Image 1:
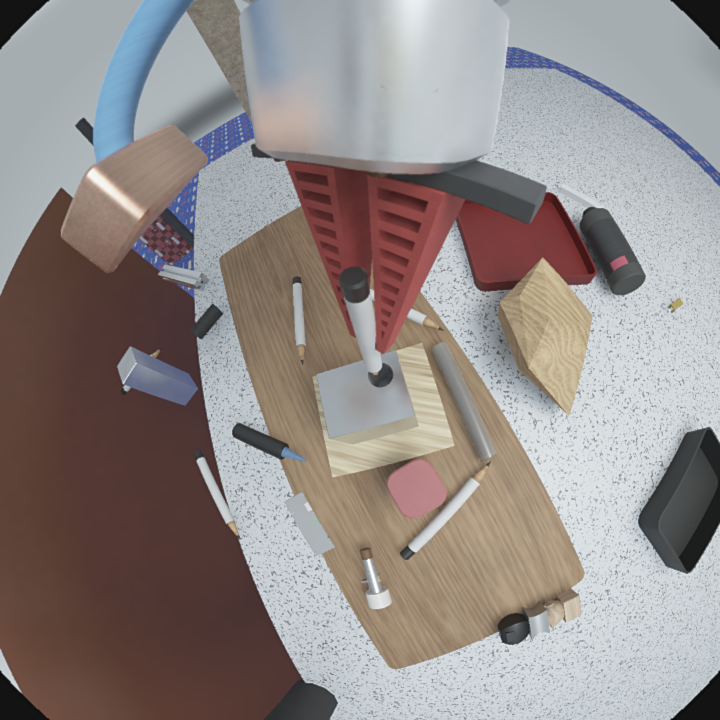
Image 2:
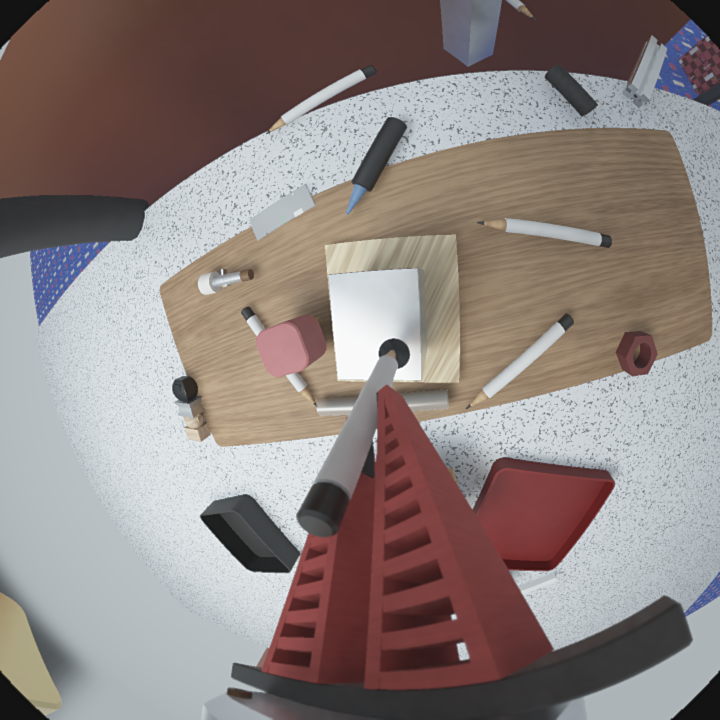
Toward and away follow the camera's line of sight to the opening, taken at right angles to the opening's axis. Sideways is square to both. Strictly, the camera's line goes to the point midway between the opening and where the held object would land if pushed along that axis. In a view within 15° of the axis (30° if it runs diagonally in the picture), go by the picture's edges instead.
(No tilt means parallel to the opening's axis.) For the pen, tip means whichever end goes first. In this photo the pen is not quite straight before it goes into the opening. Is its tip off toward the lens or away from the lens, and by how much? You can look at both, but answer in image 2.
Toward the lens, 6°
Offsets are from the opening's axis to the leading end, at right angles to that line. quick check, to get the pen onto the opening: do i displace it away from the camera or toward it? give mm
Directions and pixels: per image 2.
away from the camera, 2.6 mm
